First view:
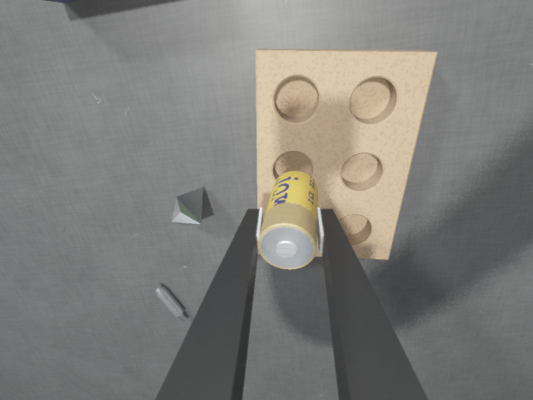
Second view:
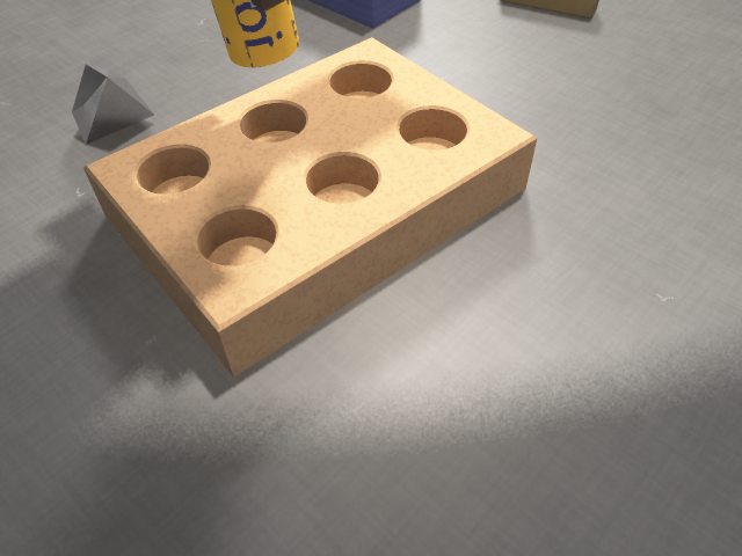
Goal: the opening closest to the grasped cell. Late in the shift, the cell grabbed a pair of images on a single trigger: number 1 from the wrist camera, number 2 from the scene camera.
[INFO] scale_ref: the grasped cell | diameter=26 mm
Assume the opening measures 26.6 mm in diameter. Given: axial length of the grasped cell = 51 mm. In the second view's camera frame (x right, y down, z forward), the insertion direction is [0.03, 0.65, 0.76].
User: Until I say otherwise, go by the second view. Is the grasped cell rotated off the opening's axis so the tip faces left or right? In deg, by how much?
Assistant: Right, 6.4°

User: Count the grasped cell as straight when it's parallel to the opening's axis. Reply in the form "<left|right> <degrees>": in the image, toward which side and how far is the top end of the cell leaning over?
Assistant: left 6.4

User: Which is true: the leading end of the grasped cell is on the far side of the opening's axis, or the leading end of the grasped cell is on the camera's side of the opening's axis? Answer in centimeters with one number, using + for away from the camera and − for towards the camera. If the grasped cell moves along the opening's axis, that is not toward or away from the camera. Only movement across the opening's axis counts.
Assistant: 0.0

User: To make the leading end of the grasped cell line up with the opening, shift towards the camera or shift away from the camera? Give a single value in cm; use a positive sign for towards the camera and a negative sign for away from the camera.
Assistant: 0.0

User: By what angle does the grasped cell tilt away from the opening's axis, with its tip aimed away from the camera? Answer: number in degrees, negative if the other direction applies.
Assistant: -2.5

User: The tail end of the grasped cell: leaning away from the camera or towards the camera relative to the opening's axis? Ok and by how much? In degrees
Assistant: Away, 2.5°

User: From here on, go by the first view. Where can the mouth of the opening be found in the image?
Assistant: [293, 171]

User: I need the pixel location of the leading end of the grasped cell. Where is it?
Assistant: [295, 191]

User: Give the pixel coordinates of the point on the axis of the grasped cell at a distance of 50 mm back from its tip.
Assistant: [286, 248]

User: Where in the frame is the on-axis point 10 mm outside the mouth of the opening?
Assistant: [293, 177]

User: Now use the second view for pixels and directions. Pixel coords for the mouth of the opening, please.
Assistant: [272, 120]

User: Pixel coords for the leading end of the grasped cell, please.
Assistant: [264, 48]

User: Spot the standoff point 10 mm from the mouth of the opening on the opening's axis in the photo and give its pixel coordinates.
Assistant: [269, 98]

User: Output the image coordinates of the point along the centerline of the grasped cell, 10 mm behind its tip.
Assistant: [257, 22]

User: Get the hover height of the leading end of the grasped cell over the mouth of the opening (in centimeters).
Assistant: 3.1 cm

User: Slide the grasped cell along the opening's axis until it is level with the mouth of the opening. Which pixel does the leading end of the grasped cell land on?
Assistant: [275, 120]

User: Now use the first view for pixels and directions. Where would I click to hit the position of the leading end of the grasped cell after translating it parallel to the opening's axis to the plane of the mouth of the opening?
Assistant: [294, 170]
